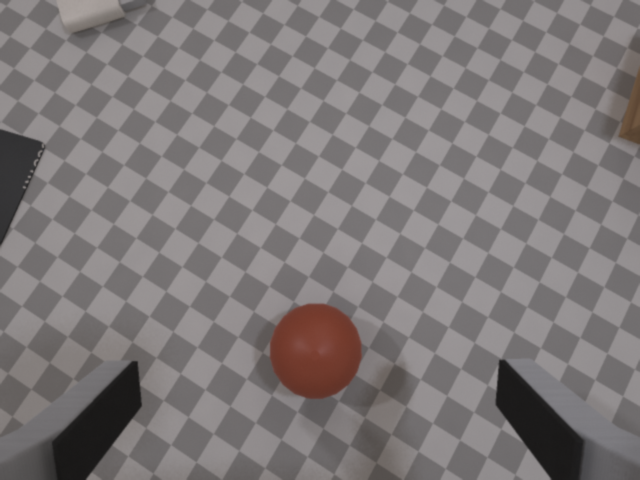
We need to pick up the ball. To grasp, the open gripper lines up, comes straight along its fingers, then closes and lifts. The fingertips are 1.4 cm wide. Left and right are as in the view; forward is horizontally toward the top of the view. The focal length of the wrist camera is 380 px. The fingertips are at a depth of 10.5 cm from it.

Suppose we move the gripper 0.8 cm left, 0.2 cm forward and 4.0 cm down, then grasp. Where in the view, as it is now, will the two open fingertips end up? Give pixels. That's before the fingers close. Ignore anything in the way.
[170, 356] and [428, 355]

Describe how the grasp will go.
It's held firmly, and lifts cleanly.
